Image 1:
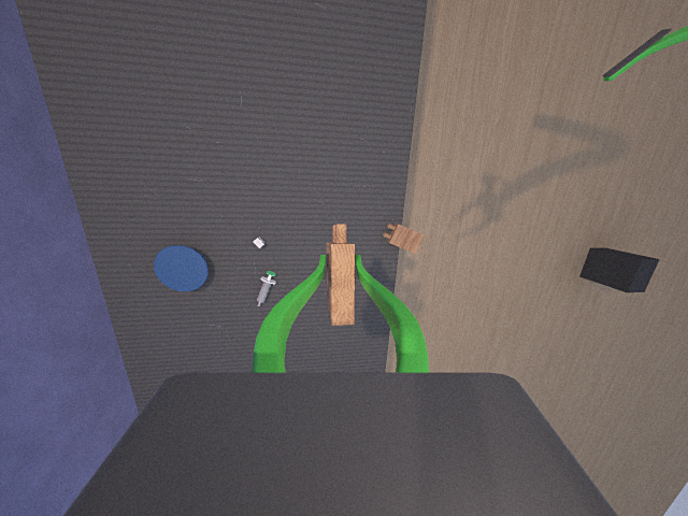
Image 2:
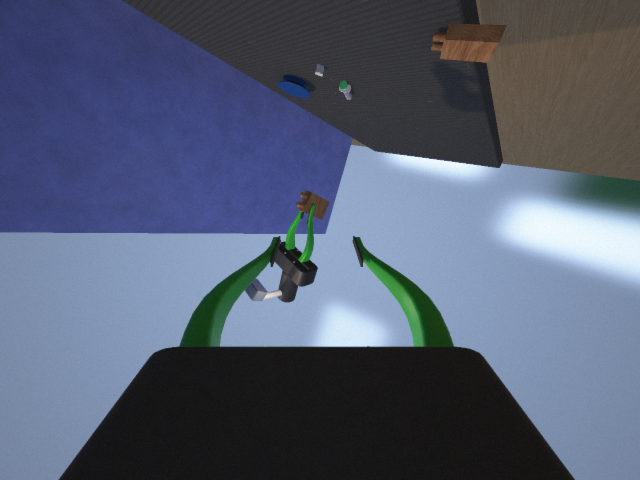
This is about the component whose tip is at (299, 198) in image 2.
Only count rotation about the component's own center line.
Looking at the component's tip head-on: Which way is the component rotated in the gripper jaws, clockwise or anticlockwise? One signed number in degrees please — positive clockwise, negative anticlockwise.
-8.4
